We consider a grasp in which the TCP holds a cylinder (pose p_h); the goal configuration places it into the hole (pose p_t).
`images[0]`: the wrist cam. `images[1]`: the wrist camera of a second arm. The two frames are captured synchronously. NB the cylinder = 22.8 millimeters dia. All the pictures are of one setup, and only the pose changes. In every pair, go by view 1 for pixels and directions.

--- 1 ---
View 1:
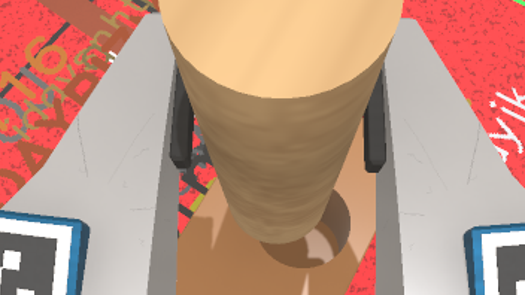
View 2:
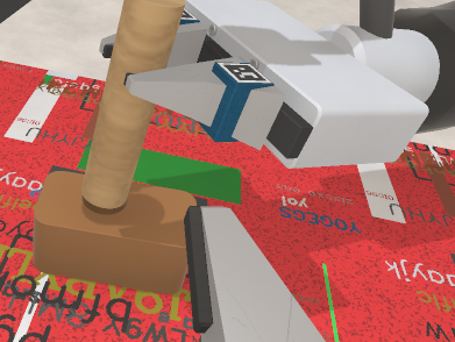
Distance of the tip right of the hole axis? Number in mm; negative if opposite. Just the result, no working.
-7
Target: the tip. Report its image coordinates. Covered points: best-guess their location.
(277, 196)
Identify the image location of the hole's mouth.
(303, 222)

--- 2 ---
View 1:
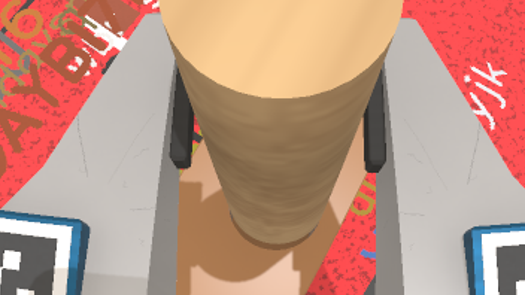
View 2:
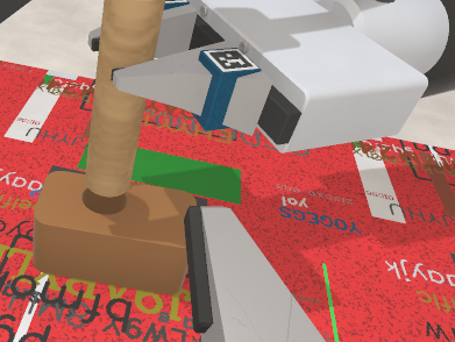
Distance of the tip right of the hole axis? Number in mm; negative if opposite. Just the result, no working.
0
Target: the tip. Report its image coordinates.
(277, 196)
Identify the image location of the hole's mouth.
(275, 204)
